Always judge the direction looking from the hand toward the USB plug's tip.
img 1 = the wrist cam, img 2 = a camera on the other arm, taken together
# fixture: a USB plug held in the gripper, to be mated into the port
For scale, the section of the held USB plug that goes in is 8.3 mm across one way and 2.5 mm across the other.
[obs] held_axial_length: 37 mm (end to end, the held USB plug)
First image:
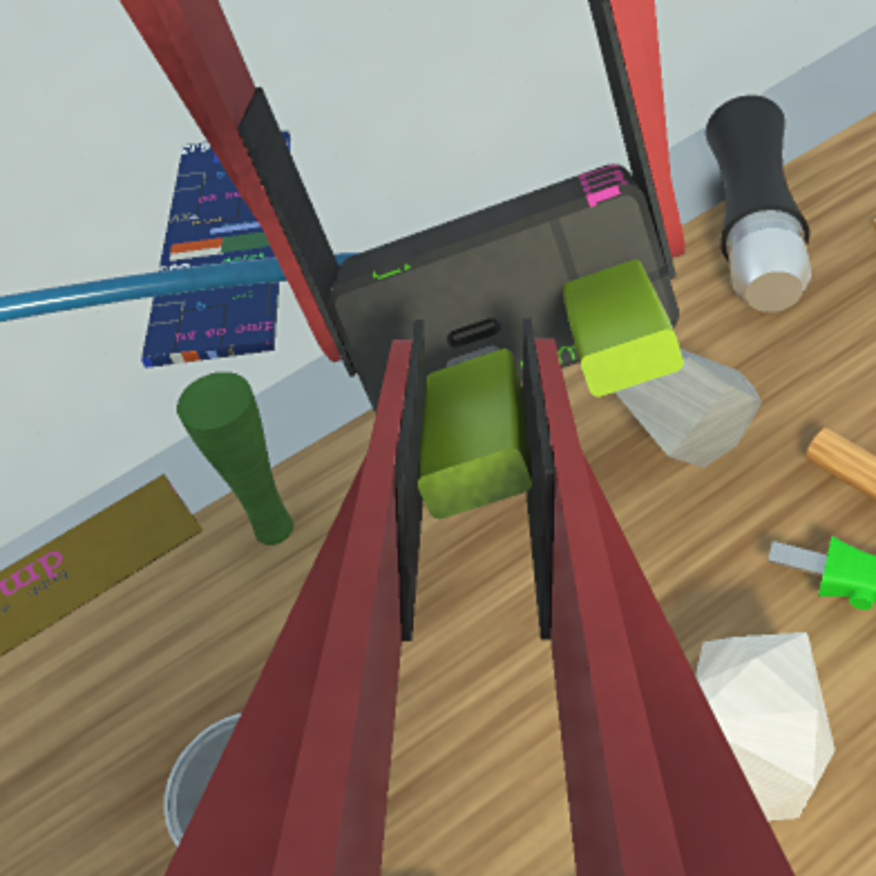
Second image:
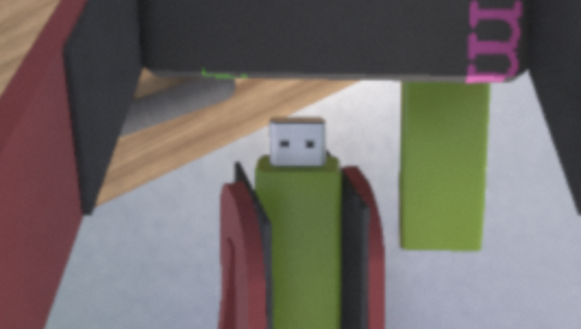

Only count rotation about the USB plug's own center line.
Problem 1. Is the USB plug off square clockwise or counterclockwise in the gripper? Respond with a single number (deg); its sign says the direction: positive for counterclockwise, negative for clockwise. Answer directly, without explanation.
20
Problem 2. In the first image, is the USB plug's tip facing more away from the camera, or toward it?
Away
